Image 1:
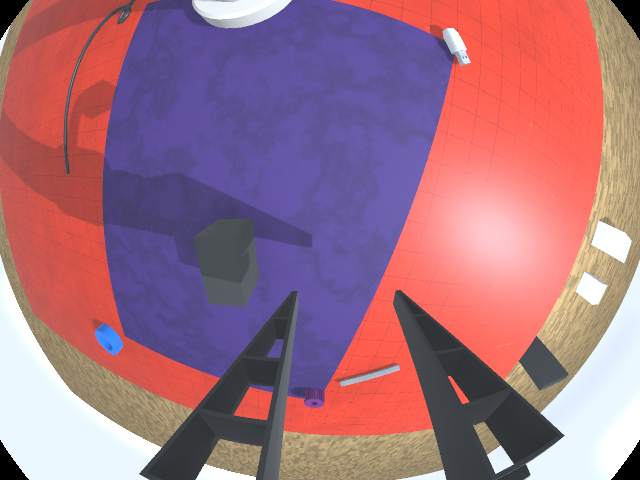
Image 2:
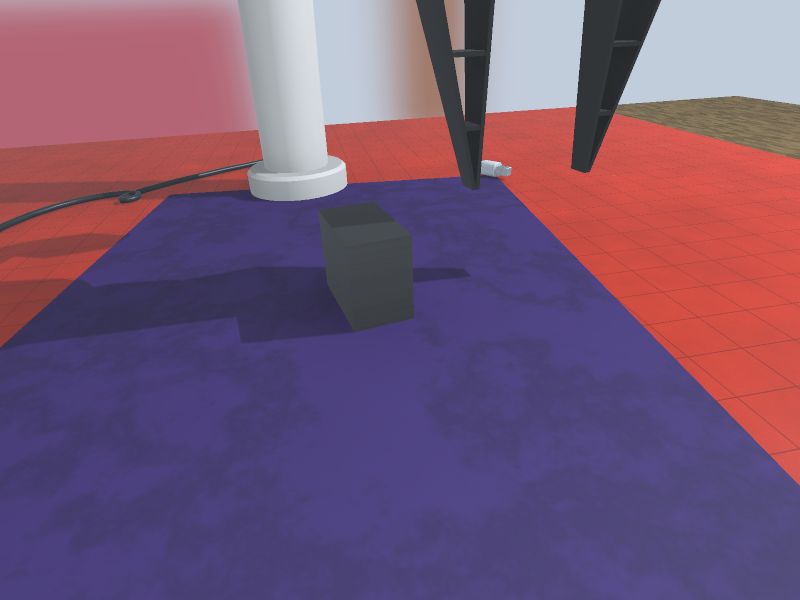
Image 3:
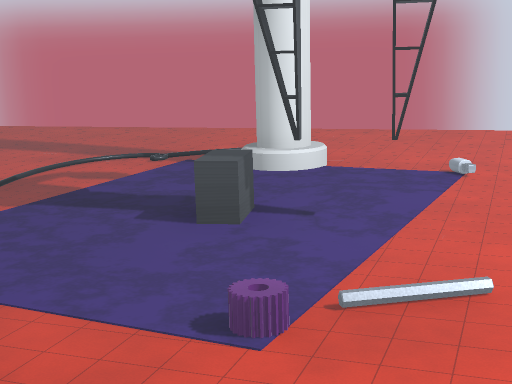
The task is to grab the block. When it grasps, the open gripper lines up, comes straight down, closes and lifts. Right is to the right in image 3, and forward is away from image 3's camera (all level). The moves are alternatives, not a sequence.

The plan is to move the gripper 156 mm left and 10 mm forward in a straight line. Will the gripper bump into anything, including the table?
No.

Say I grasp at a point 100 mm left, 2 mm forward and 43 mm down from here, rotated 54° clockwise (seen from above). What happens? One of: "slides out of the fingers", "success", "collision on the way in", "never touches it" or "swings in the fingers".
slides out of the fingers

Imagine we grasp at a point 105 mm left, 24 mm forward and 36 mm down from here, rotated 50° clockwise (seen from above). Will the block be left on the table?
Yes.

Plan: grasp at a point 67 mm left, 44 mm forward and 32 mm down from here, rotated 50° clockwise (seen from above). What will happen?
It slips out as the fingers close.

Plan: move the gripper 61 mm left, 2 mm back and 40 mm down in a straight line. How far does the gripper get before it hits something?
About 43 mm

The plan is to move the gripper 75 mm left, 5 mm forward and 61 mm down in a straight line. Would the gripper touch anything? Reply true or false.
true

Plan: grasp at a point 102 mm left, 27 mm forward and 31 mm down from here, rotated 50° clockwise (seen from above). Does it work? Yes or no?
No

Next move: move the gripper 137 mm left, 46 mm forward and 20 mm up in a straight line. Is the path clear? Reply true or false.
true

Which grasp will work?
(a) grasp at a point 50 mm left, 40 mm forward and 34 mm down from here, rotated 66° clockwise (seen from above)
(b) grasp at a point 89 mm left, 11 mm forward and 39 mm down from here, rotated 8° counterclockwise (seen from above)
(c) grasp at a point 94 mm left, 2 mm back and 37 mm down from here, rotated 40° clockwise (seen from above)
(b)

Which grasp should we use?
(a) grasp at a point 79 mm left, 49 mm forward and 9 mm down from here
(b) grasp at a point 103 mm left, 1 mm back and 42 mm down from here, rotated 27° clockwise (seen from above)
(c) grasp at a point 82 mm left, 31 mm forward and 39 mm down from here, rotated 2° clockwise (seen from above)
(c)
